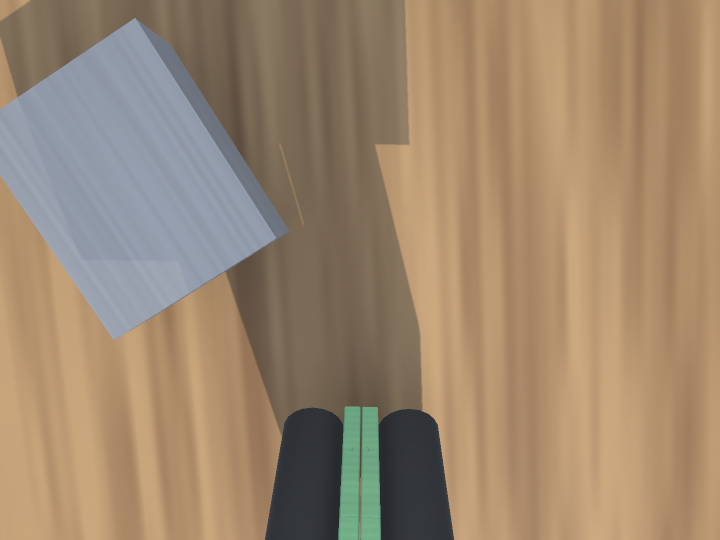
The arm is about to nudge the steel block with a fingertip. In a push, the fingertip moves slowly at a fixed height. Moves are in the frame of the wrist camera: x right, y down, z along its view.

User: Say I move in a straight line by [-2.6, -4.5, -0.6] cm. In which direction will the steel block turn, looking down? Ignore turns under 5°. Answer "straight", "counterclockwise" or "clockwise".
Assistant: counterclockwise

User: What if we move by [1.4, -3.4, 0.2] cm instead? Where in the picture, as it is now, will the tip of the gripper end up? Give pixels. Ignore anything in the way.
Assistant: [443, 254]
